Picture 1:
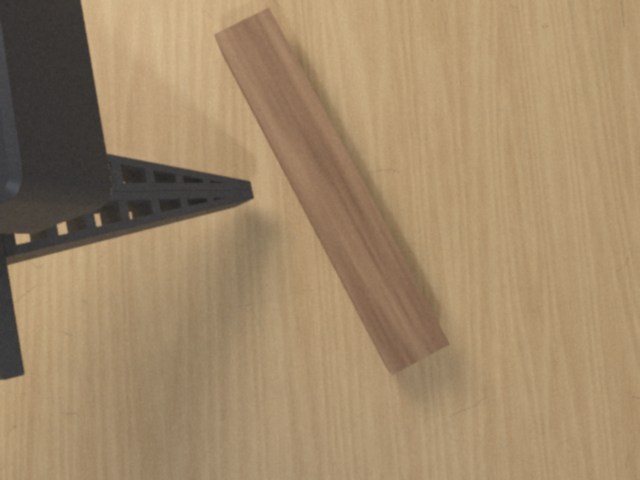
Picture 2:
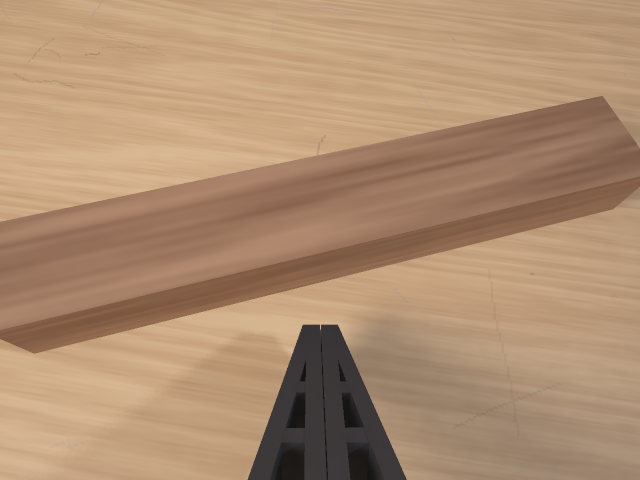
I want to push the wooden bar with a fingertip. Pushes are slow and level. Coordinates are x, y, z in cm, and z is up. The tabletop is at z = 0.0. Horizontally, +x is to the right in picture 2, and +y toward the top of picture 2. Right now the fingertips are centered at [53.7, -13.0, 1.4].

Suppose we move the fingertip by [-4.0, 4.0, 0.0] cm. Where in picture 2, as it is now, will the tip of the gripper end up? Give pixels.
[180, 211]

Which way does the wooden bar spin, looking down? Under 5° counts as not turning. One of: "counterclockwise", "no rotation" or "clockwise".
clockwise
